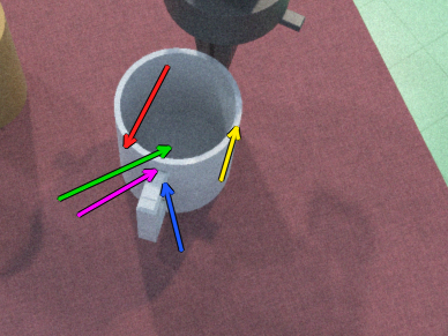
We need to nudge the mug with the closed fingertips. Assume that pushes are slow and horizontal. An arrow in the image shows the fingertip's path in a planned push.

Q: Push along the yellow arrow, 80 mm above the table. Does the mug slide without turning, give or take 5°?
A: No.
